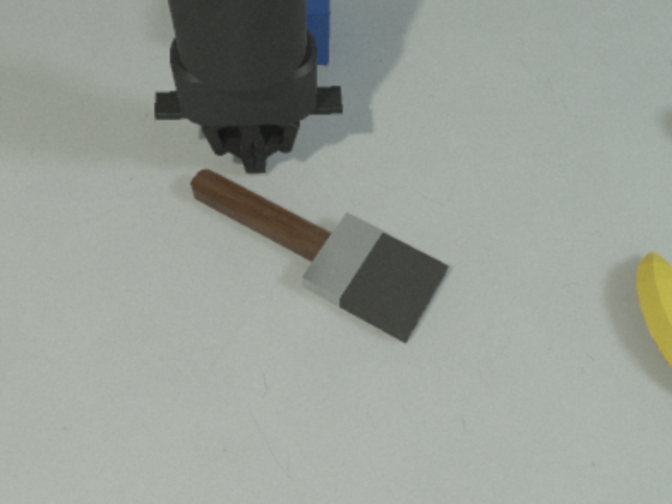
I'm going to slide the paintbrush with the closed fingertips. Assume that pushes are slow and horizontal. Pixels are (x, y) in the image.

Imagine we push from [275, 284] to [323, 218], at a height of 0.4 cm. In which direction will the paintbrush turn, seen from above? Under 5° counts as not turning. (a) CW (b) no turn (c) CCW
a
